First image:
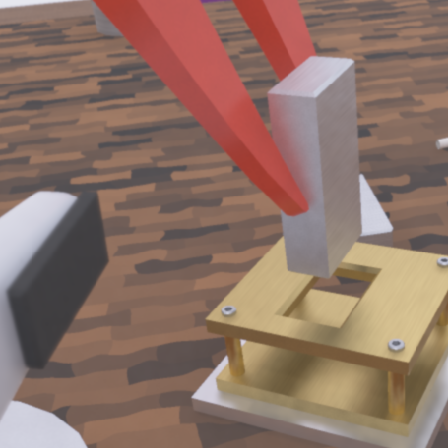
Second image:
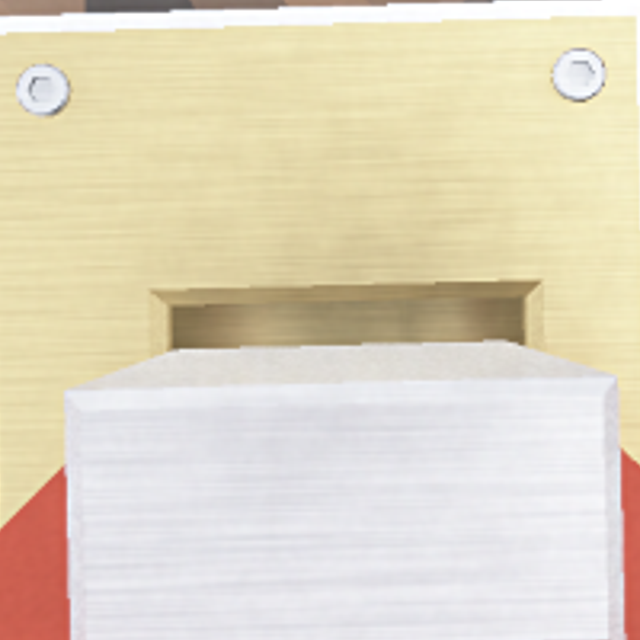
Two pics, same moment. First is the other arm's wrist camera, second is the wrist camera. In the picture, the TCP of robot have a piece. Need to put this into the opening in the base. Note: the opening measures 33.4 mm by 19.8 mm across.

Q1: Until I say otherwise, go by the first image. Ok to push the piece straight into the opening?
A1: No. Tilt the piece's tail end 2° away from the camera, pivoting on its tip. Then push it straight in.
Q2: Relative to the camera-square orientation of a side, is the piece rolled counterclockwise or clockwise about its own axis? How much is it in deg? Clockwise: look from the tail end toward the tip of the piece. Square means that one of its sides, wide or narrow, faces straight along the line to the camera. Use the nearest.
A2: clockwise, 25°
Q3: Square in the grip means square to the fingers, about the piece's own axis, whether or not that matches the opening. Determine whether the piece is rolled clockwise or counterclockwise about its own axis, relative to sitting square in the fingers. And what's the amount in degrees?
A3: 0°
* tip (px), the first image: (326, 253)
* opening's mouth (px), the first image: (330, 290)
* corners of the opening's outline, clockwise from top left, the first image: (322, 261), (376, 270), (338, 324), (280, 313)
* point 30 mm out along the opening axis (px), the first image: (325, 207)
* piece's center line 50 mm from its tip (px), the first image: (314, 101)
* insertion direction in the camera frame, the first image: [0.07, 0.83, 0.56]
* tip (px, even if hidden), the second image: (343, 427)
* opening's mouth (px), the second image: (348, 408)
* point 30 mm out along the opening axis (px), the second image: (335, 439)
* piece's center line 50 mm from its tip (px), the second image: (345, 505)
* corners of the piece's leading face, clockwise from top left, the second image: (188, 360), (493, 352), (497, 495), (191, 503)
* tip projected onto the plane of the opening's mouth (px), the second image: (348, 414)
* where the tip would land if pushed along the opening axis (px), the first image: (328, 290)
